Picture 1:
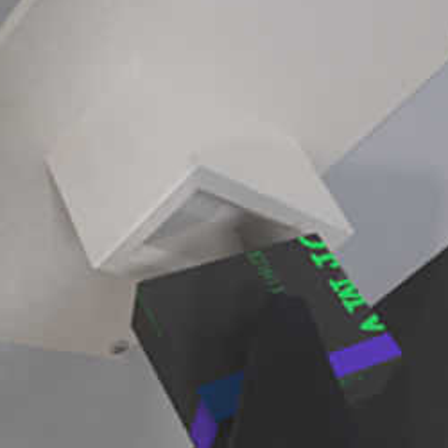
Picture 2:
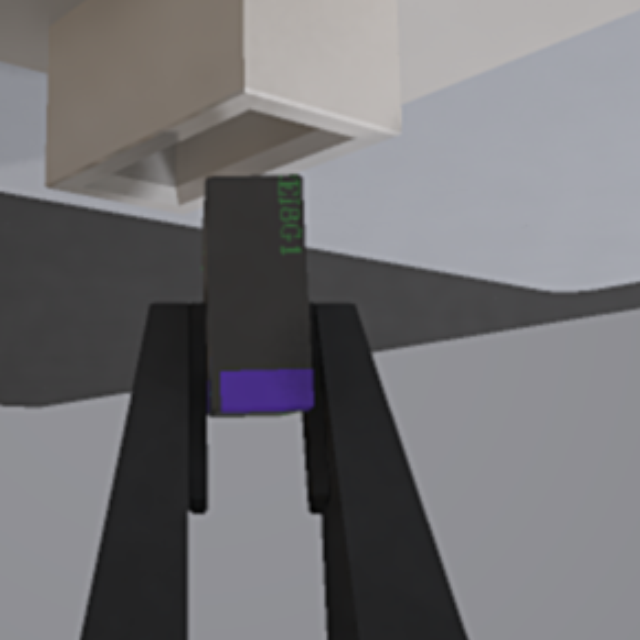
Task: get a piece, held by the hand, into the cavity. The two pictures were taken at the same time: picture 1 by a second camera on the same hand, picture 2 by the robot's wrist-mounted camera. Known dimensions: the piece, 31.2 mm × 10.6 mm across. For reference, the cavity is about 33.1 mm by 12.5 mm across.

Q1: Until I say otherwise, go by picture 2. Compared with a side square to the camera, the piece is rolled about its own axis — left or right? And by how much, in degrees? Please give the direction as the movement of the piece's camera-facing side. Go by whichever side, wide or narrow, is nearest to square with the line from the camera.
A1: 4° right
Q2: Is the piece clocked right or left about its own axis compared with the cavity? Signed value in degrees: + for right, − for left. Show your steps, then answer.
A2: Across its leading end, its midline runs from (206, 207) to (285, 204)
Matched to the cavity, that would run from (214, 201) to (276, 210)
So it's rolled about 36° left
So: -36
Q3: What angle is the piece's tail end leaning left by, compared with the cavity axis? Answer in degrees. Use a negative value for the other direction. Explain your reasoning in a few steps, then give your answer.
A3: Leading end at (245, 206)
20 mm back along its center line: (252, 368)
If it were straight, that would be at (247, 367)
The difference has a component of 4.6 px right
At about 8.38 px/mm, that's 4.6 / 8.38 = 0.5 mm
Its tail end leans asin(0.5 / 20) = 1° that way, so its leading end points left
So: -1
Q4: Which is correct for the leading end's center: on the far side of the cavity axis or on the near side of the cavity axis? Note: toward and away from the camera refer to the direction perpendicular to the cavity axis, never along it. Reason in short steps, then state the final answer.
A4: Picture 2: leading end at (245, 206), cavity at (209, 164)
Picture 1: leading end at (223, 276), cavity at (235, 249)
Let g be the gap along the axis, d the offset away from picture 2's camera, and s the offset to the right in picture 2
s ≈ 4.6 mm
In picture 2 it looks 5.1 mm out along the axis: 0.95 g + 0.31 d - 0.01 s = 5.1
In picture 1 it looks -3.6 mm across the axis (right is positive): 0.89 d + 0.45 s = -3.6
Solving: g = 7.5 mm, d = -6.4 mm
So: Near side
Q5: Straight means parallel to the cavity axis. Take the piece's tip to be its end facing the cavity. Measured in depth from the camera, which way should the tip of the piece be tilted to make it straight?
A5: Away from the camera
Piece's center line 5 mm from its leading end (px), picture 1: (238, 300)
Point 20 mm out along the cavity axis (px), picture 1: (287, 345)
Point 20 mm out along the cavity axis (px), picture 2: (209, 315)
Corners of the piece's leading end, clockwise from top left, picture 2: (208, 176), (298, 174), (275, 229), (204, 231)
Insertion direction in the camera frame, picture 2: [0.00, -0.98, 0.19]
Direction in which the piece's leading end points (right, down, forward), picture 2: [-0.03, -0.99, 0.14]
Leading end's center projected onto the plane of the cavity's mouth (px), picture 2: (245, 148)
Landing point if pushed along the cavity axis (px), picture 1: (204, 240)
